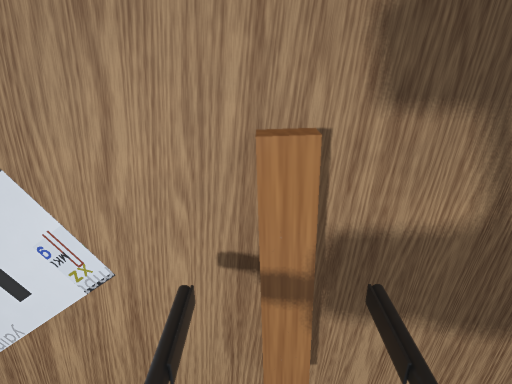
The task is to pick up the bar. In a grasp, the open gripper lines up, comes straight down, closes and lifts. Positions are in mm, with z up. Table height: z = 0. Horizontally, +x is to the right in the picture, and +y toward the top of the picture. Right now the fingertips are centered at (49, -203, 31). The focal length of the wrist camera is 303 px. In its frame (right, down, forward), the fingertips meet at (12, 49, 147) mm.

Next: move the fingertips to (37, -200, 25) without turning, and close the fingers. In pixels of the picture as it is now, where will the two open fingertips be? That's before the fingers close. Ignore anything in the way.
(172, 280) and (338, 279)

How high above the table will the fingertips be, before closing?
25 mm

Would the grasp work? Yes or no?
No

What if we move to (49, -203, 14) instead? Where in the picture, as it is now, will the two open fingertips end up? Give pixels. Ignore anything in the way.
(201, 270) and (355, 270)

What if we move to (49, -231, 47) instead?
(193, 364) and (368, 364)

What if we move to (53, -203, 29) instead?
(202, 290) and (371, 289)
